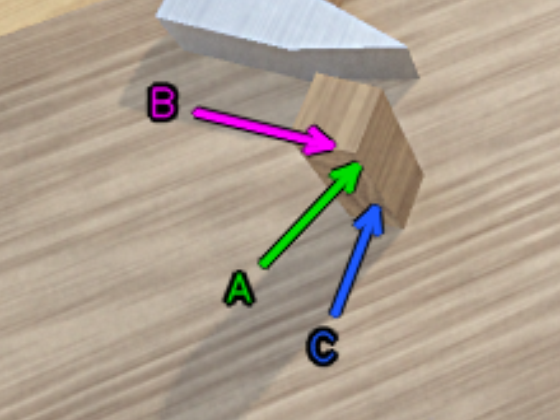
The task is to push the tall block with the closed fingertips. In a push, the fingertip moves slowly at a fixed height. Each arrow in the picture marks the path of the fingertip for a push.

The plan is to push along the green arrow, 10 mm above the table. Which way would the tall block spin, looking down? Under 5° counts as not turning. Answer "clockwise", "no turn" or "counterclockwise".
clockwise
